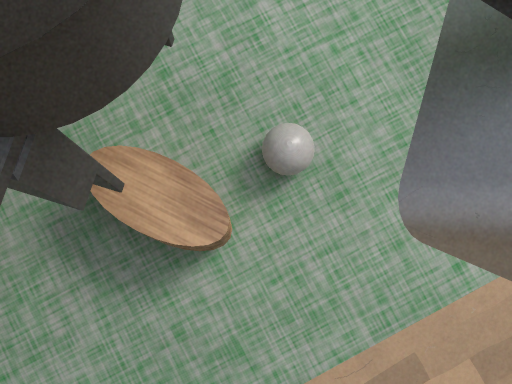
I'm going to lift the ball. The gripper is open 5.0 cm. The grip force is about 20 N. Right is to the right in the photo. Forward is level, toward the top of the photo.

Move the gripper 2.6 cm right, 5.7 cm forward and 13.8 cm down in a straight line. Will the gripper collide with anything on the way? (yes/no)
no
